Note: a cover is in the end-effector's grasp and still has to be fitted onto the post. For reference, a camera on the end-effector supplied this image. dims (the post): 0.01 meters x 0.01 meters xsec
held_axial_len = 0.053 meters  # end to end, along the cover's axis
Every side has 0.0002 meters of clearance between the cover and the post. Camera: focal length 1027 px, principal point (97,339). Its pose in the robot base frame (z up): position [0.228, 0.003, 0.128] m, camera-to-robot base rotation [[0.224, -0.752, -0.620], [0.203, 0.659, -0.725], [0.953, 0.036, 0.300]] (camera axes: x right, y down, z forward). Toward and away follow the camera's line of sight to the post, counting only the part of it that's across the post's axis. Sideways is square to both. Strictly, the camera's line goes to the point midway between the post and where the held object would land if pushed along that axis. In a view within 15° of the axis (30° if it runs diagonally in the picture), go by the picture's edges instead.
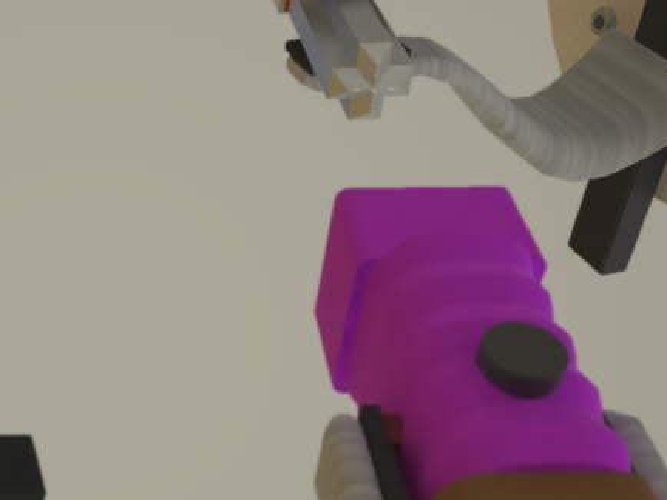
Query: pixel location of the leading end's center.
(406,254)

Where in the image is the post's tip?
(374,89)

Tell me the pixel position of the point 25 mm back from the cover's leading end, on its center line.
(476,444)

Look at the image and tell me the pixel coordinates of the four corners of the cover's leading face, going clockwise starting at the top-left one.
(335,186), (511,184), (469,315), (312,317)

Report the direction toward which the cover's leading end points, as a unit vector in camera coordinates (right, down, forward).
[-0.01, -0.68, 0.73]

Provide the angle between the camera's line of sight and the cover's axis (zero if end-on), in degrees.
41°

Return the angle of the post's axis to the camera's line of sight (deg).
31°

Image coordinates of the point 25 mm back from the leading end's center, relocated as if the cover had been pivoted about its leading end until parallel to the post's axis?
(488,433)

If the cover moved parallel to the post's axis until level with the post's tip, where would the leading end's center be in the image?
(343,117)

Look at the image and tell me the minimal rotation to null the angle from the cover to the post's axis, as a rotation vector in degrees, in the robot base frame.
[1, -1, -3]

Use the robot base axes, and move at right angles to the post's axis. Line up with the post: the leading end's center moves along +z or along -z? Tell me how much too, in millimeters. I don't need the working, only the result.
+z, 2.2 mm

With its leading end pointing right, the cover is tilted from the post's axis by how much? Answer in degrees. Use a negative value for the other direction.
3

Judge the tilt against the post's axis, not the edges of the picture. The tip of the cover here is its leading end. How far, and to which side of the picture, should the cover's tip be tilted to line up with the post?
3° to the left

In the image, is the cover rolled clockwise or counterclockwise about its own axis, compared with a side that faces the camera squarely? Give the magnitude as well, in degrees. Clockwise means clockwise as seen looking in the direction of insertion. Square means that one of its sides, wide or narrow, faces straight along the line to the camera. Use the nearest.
clockwise, 26°

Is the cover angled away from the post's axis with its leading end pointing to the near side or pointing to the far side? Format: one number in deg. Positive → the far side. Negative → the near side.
-2

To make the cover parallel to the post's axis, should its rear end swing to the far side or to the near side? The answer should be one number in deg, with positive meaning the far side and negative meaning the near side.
-2

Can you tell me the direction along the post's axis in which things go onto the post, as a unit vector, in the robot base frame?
[0.00, -0.99, 0.17]

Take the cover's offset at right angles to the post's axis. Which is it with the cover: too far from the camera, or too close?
Too far from the camera, 1.4 mm.

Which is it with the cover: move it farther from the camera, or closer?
Move it closer to the camera, 1.4 mm.

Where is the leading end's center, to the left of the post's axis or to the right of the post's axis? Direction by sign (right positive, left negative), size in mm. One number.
-4.5

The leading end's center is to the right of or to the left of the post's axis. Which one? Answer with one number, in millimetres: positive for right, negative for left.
-4.5
